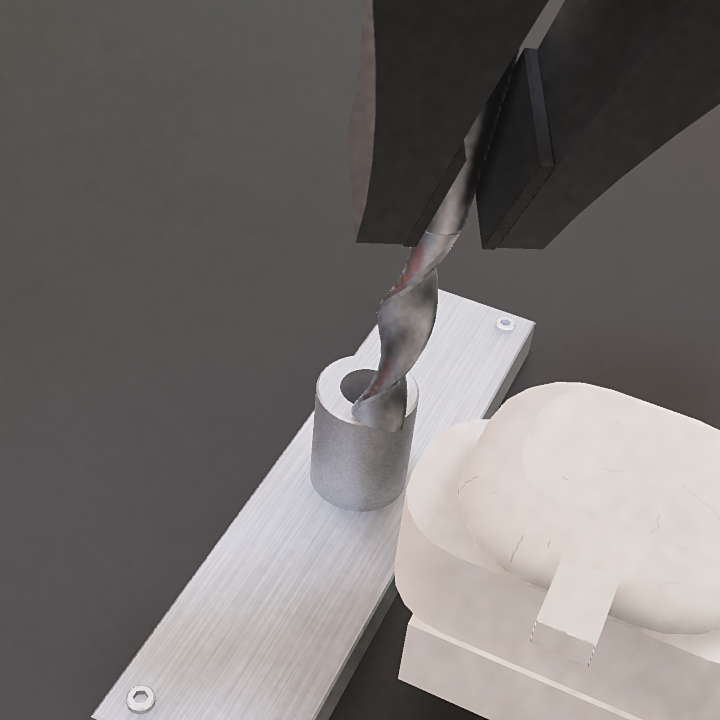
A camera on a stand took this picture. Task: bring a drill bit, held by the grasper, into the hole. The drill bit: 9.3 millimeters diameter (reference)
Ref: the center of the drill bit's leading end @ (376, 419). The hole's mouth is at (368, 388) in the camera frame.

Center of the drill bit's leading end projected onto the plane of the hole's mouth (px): (375, 423)
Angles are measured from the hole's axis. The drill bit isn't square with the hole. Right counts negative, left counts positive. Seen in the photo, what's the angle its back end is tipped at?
-6°
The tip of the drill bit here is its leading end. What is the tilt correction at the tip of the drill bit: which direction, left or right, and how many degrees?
Right, 6°
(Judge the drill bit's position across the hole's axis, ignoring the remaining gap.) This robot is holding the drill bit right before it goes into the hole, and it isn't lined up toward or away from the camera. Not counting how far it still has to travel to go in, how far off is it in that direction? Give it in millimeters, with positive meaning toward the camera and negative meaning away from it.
+8.6 mm
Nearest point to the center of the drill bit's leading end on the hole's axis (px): (368, 383)
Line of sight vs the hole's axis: 47°
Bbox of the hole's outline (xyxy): [340, 369, 396, 407]
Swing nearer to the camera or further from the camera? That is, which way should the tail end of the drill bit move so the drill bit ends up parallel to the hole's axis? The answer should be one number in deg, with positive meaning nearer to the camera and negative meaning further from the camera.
-3
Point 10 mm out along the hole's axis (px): (373, 345)
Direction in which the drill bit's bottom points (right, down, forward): [-0.17, 0.69, 0.70]
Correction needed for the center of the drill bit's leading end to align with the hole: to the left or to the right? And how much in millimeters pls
2.1 mm left
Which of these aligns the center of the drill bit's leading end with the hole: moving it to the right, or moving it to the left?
Left
